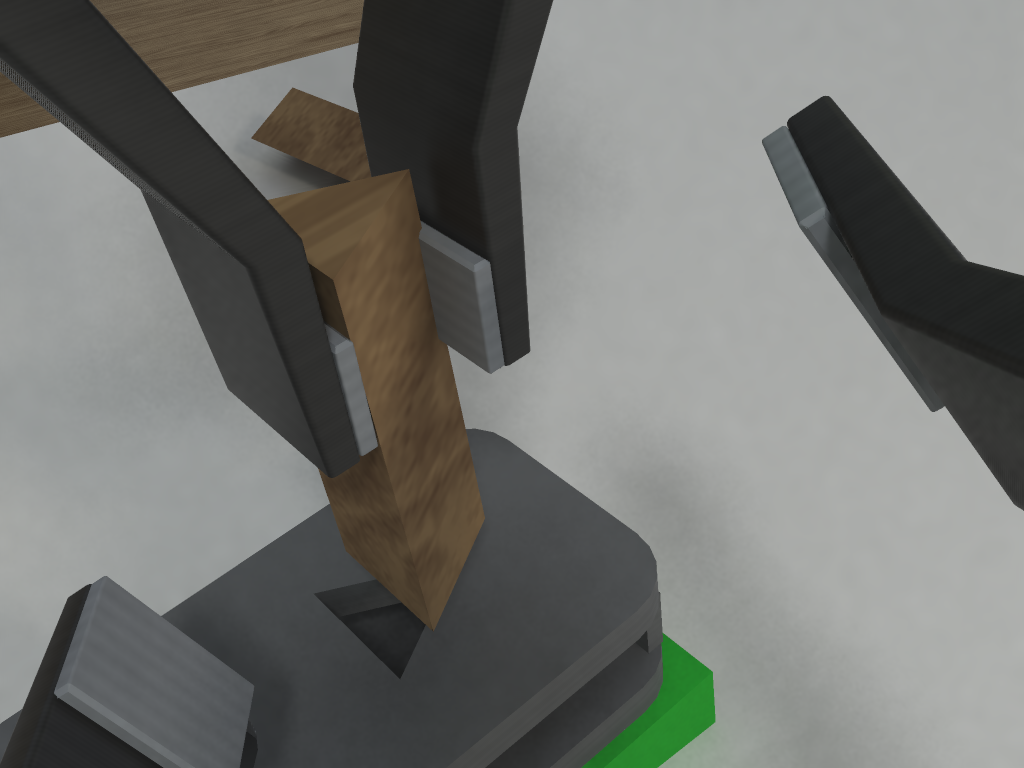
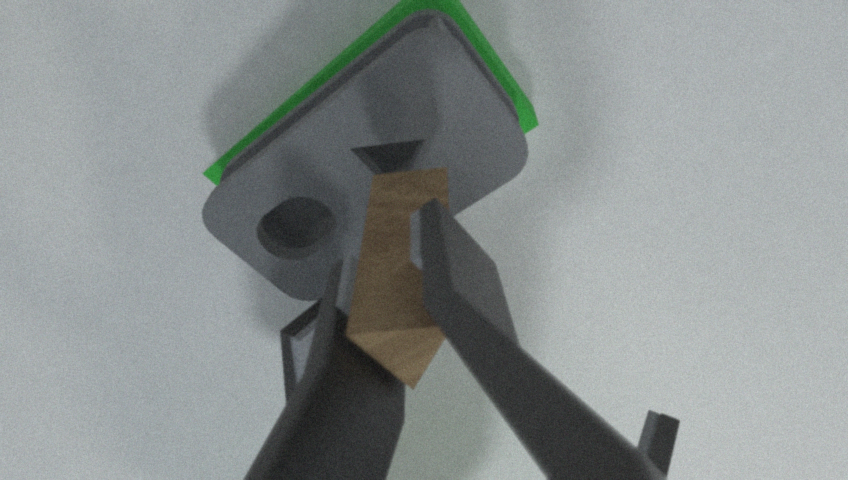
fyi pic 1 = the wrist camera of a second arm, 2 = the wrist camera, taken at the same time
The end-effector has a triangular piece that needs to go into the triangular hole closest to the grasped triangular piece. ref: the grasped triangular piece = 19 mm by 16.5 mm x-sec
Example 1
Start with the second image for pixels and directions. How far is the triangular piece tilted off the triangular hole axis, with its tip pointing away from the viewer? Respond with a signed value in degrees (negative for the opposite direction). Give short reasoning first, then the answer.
Tip at (413, 189)
50 mm back along its center line: (405, 330)
If it were straight, that would be at (409, 328)
The difference has a component of 2.1 px away from the viewer
At about 3.8 px/mm, that's 2.1 / 3.8 = 0.6 mm
Its rear end leans asin(0.6 / 50) = 1° that way, so its tip points toward the viewer
Answer: -1

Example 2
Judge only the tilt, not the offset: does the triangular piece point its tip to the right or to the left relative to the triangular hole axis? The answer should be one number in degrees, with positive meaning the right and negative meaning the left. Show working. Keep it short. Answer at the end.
Tip at (413, 189)
50 mm back along its center line: (405, 330)
If it were straight, that would be at (409, 328)
The difference has a component of 3.6 px to the left
At about 5.34 px/mm, that's 3.6 / 5.34 = 0.7 mm
Its rear end leans asin(0.7 / 50) = 1° that way, so its tip points to the right
Answer: 1

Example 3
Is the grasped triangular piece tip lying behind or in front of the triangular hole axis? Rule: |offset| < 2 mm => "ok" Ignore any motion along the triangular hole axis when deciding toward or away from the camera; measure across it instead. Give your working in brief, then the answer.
The second image: tip at (413, 189), triangular hole at (391, 163)
The first image: tip at (421, 565), triangular hole at (389, 609)
Let g be the gap along the axis, d the offset away from the second image's camera, and s the offset to the right in the second image
s ≈ 6.3 mm
In the second image it looks 6.1 mm out along the axis: 0.48 g + 0.88 d - 0.04 s = 6.1
In the first image it looks 4.2 mm out along the axis: 0.64 g - 0.73 d - 0.24 s = 4.2
Solving: g = 10.6 mm, d = 1.4 mm
Answer: ok

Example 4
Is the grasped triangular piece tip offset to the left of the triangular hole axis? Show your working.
Tip at (413, 189), triangular hole at (391, 163)
Gap along the axis ≈ 10.5 mm
Pushed straight in, it lands at (413, 169)
Its miss has a component of 23.0 px to the right
Scale that way ≈ 3.67 px/mm
Offset = 23.0 / 3.67 = 6.3 mm
Answer: No
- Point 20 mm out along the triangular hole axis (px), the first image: (361, 511)
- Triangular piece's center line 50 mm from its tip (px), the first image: (335, 258)
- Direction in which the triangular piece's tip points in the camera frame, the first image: [0.13, 0.73, 0.67]
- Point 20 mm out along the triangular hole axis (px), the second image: (387, 203)
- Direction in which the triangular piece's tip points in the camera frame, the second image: [0.00, -0.60, 0.80]
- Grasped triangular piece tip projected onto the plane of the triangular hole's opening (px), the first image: (434, 615)

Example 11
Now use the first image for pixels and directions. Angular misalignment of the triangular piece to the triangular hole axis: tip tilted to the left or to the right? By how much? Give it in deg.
Right, 1°

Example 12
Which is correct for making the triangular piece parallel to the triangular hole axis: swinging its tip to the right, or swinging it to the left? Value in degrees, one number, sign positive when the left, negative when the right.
1
